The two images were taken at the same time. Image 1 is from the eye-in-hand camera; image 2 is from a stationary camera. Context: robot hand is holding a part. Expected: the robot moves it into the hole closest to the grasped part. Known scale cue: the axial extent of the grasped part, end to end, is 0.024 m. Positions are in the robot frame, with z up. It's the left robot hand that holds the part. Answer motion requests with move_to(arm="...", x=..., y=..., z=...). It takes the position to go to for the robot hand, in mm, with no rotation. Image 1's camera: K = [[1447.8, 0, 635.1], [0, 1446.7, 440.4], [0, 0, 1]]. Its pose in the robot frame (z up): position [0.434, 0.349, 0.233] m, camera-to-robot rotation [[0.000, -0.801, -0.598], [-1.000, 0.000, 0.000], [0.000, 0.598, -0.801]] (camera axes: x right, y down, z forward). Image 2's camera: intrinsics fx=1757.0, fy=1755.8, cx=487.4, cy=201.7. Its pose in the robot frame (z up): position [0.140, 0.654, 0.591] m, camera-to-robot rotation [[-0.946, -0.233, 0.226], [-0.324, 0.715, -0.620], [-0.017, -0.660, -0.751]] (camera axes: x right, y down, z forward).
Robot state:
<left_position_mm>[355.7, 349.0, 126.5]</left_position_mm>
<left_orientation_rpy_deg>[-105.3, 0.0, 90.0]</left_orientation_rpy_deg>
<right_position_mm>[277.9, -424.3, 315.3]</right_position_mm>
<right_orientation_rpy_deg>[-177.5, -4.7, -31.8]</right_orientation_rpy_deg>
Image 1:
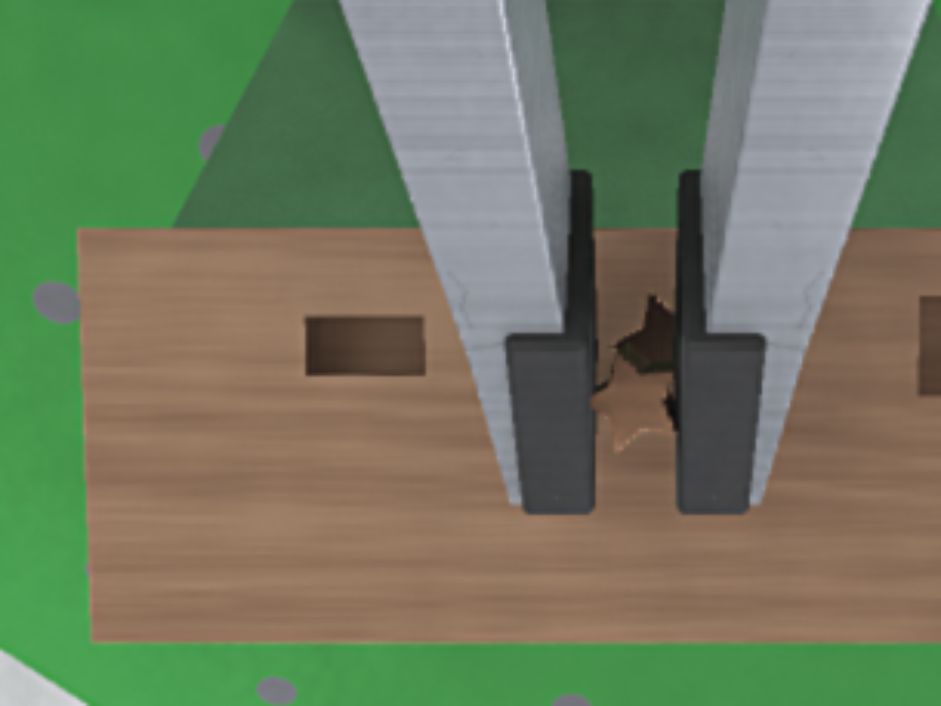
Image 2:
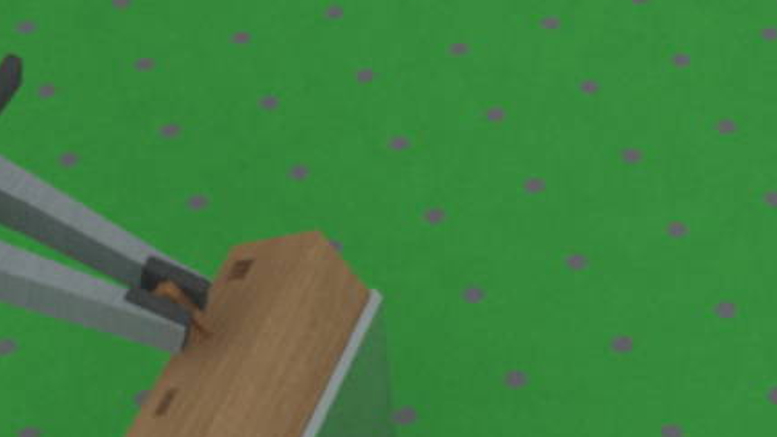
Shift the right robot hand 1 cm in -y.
move_to(arm="right", x=277.9, y=-434.3, z=315.3)
